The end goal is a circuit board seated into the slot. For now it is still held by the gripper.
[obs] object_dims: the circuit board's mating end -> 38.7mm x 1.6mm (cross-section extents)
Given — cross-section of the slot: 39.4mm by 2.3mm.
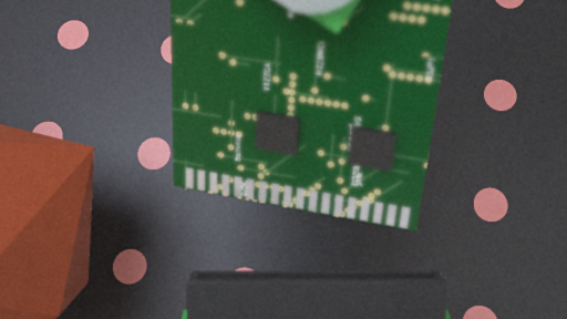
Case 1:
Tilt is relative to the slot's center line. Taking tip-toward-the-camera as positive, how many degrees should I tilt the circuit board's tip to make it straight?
17.2 degrees
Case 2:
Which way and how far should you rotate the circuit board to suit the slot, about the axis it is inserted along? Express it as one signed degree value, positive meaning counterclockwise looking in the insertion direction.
+13.0°
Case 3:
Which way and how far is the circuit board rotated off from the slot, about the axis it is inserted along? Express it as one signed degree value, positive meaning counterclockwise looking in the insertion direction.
-13.0°
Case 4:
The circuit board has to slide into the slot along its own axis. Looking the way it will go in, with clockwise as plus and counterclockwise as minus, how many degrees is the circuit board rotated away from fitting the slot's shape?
+13.0°
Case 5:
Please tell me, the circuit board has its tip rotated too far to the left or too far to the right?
Too far to the left.
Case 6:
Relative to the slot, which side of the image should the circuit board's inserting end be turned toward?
Right
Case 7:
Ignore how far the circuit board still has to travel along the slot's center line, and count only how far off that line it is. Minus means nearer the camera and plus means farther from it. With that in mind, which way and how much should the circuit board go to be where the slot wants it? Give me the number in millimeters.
+5 mm
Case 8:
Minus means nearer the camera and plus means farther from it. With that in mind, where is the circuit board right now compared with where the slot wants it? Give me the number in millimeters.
-5 mm
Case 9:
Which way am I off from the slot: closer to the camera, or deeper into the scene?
Closer to the camera.
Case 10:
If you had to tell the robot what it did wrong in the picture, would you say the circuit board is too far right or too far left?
I'd say it's too far left.
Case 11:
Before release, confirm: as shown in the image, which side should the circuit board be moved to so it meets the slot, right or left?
Right
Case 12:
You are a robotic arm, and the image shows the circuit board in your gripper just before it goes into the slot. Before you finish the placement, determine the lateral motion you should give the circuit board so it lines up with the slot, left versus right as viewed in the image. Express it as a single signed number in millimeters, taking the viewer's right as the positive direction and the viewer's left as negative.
+4 mm
